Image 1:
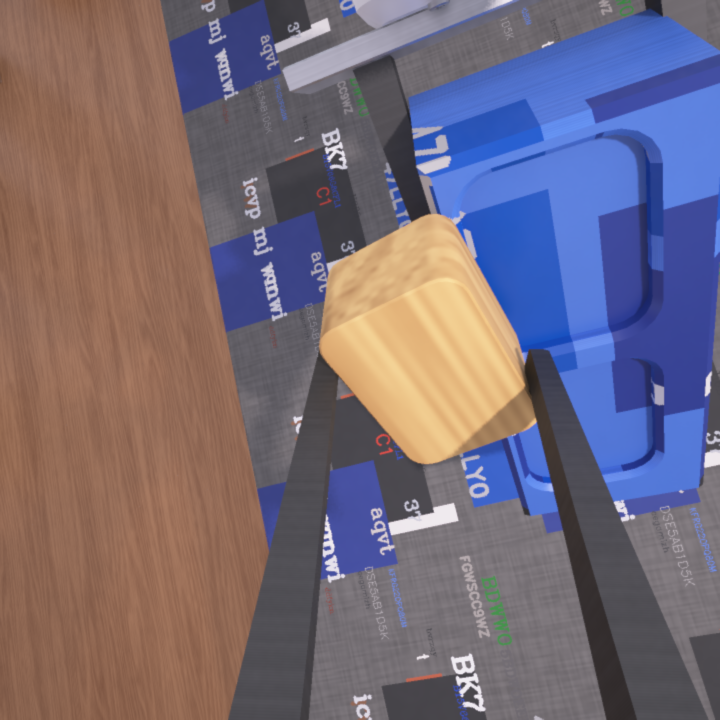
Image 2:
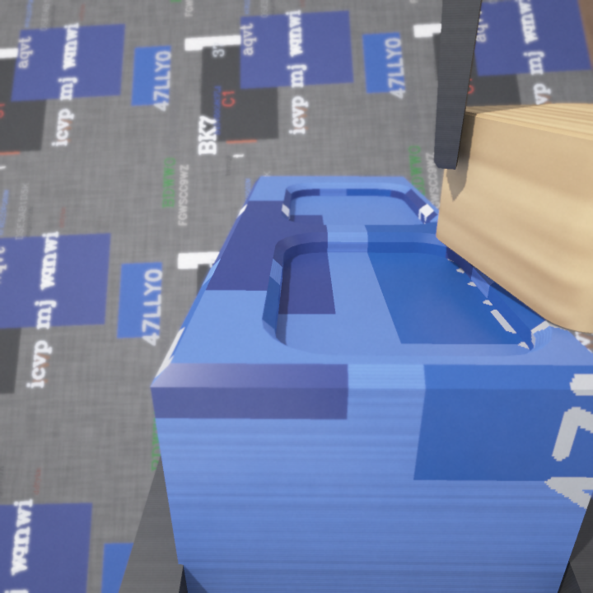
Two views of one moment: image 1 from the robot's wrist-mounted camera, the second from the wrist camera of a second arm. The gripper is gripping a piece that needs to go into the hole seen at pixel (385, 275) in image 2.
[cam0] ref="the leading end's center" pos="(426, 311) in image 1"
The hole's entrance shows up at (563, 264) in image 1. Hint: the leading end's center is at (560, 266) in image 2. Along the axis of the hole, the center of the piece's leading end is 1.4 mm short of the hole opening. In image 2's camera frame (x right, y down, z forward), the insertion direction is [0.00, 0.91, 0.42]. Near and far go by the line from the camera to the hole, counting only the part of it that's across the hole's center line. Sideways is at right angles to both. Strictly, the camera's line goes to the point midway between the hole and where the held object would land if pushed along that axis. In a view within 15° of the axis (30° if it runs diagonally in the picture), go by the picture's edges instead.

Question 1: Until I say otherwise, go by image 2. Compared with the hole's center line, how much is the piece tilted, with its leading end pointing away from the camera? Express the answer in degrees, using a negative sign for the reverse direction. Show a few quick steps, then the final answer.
If it were straight, the piece would be seen about 72° from end-on
It's seen about 70° from end-on
Its tail end leans 72 - 70 = 2° towards the camera, so its leading end points away from the camera
Answer: +2
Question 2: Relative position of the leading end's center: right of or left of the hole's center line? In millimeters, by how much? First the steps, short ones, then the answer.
Leading end at (560, 266), hole at (385, 275)
Gap along the axis ≈ 1.4 mm
Pushed straight in, it lands at (558, 272)
Its miss has a component of 170.9 px right
Scale that way ≈ 5.41 px/mm
Offset = 170.9 / 5.41 = 31.6 mm
Answer: right, 31.6 mm
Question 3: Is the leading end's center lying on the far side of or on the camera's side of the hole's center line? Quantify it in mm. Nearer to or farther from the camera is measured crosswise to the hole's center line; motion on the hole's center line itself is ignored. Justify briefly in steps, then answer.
Image 2: leading end at (560, 266), hole at (385, 275)
Image 1: leading end at (426, 311), hole at (563, 264)
Let g be the gap along the axis, d the offset away from image 2's camera, and s the offset to the right in image 2
s ≈ 31.6 mm
In image 2 it looks 4.3 mm out along the axis: 0.93 g + 0.36 d - 0.07 s = 4.3
In image 1 it looks -34.3 mm across the axis (right is positive): -0.53 d - 0.85 s = -34.3
Solving: g = 1.6 mm, d = 14.0 mm
Answer: far side, 14.0 mm
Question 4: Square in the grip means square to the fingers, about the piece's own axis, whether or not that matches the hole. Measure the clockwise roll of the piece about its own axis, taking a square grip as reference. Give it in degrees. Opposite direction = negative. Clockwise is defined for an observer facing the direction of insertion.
-31
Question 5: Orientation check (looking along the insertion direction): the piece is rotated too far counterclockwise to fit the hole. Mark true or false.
True
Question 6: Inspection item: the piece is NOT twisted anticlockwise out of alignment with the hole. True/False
False
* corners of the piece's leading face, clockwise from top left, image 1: (321, 271), (443, 206), (522, 348), (413, 393)
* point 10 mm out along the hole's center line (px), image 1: (573, 289)
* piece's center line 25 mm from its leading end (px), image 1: (433, 377)
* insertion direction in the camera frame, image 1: [0.02, -0.69, 0.73]
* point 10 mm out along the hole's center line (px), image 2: (389, 225)
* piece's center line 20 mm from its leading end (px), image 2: (587, 162)
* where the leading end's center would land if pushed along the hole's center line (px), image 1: (426, 308)
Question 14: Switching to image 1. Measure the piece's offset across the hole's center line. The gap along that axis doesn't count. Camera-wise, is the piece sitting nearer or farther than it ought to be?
farther
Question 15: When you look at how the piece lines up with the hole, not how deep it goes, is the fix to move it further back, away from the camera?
No
